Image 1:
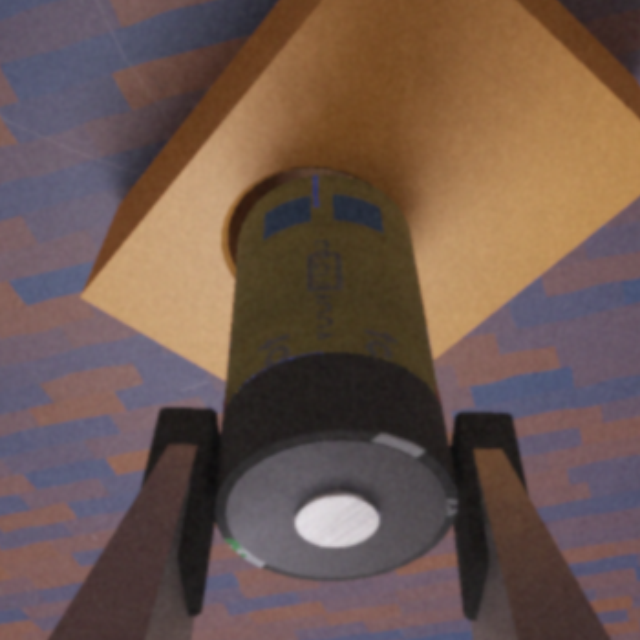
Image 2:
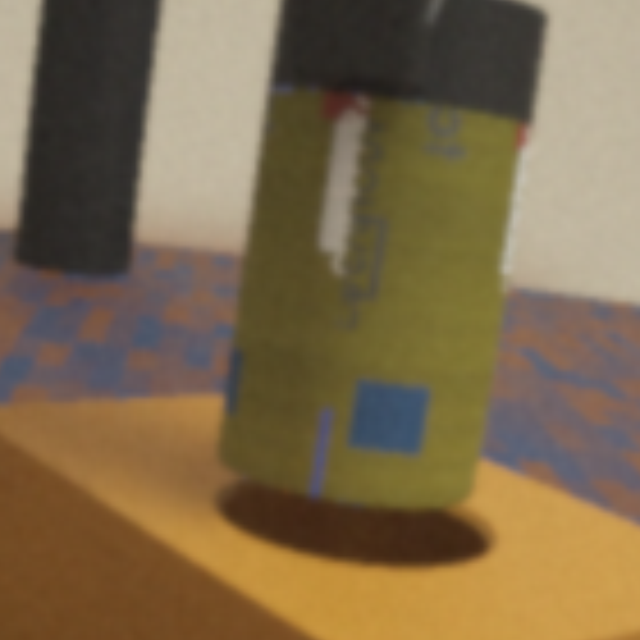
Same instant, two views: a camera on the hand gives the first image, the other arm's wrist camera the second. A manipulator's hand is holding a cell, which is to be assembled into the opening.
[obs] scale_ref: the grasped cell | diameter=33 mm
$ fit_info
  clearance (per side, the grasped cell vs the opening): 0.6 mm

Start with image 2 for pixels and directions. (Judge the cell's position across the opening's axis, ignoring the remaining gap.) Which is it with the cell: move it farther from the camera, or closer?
Move it closer to the camera, 3 mm.

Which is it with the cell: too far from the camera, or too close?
Too far from the camera, 3 mm.

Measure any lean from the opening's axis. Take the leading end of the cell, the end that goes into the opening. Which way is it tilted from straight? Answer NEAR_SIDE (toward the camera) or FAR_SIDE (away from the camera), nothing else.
NEAR_SIDE

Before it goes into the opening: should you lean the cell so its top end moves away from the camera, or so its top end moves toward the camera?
toward
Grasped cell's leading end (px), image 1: (325, 249)
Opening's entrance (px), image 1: (313, 247)
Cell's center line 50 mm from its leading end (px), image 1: (334, 451)
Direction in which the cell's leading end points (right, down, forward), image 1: [-0.05, -0.65, 0.76]
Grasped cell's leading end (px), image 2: (344, 474)
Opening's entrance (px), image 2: (356, 516)
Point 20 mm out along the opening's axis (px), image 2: (378, 362)
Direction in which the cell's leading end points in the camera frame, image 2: [-0.14, 0.97, 0.21]
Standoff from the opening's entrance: 4 mm
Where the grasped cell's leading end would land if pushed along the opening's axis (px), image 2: (340, 507)
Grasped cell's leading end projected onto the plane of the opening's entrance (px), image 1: (326, 236)
